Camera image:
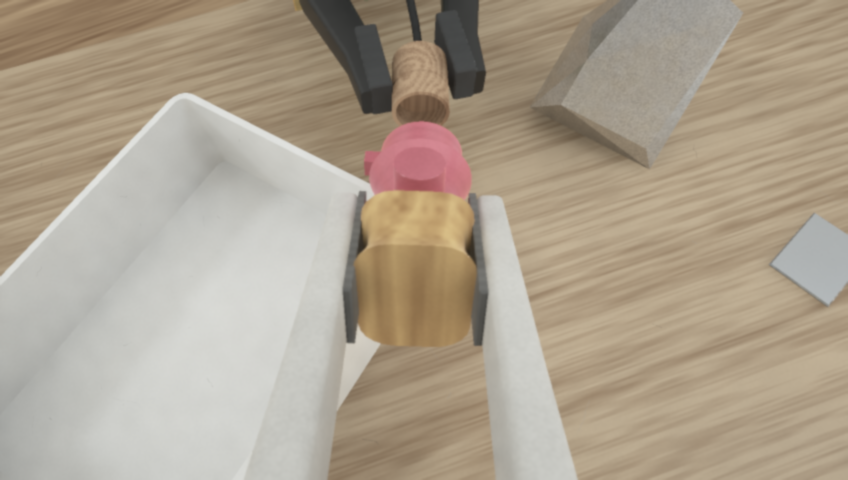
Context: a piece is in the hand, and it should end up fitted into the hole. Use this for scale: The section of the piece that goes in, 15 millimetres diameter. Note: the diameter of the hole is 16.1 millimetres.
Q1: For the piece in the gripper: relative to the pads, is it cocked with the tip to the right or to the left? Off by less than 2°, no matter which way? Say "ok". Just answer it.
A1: ok
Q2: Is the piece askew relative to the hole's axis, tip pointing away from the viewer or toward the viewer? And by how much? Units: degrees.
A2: away, 14°
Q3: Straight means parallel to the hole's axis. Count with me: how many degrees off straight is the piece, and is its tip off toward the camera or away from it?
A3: 14 degrees, away from the camera.
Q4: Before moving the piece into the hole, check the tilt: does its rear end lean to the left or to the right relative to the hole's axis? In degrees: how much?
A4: left, 3°
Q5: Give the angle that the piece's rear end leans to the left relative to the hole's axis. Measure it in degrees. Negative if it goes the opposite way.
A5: +3
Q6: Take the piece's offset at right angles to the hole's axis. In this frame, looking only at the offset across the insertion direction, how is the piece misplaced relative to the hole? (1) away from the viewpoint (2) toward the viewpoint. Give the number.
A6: 2
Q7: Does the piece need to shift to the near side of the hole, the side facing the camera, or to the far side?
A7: far
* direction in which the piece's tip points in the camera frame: [0.03, -0.71, 0.70]
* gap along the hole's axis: 1.3 cm
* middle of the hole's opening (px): (420, 112)
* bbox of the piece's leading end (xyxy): [402, 123, 442, 156]
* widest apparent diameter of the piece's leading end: 41 px
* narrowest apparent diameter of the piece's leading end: 33 px
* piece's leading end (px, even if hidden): (422, 140)
